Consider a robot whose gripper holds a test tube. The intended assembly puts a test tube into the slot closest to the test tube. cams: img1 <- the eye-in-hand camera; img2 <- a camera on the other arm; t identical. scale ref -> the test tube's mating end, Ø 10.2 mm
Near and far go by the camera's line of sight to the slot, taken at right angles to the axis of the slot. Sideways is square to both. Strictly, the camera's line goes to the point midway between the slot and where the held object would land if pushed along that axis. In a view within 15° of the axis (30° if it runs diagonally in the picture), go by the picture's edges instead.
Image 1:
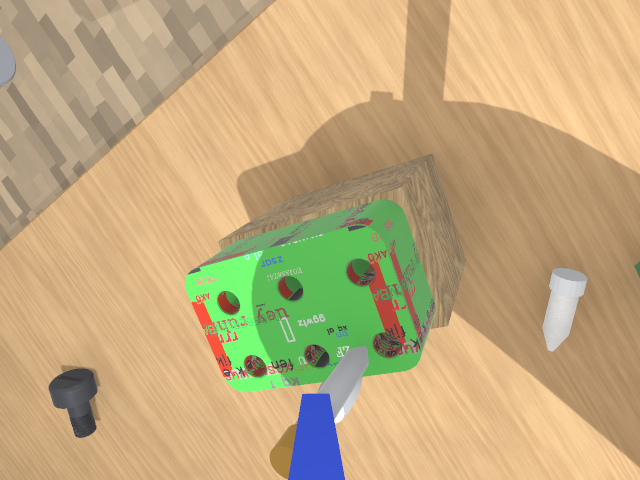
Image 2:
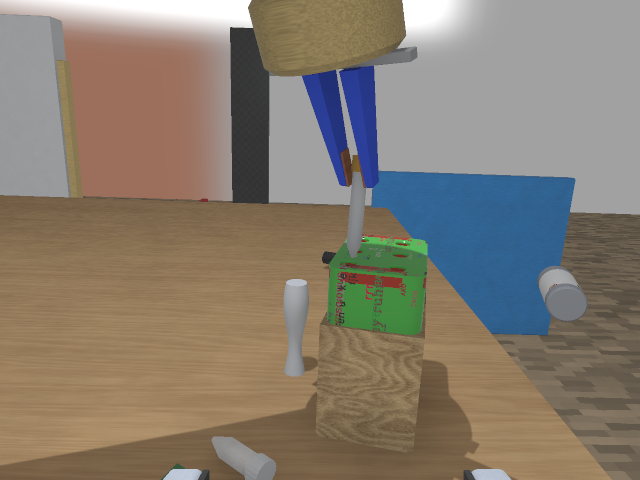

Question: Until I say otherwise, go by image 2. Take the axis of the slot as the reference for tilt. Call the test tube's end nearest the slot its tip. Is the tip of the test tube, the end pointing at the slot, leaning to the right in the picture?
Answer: No
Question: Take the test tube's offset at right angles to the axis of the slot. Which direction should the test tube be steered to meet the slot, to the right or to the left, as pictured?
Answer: It should be steered to the left.
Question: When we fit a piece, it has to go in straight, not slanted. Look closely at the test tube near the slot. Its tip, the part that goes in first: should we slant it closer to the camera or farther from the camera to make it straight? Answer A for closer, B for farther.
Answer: B
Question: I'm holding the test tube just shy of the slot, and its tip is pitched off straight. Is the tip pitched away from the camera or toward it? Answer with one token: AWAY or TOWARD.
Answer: TOWARD
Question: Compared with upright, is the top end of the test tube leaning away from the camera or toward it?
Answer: away
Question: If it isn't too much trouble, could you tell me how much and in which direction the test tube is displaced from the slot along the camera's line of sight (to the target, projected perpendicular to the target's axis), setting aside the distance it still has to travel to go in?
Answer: 8.7 mm away from the camera
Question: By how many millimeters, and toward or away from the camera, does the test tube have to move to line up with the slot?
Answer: 8.7 mm toward the camera.
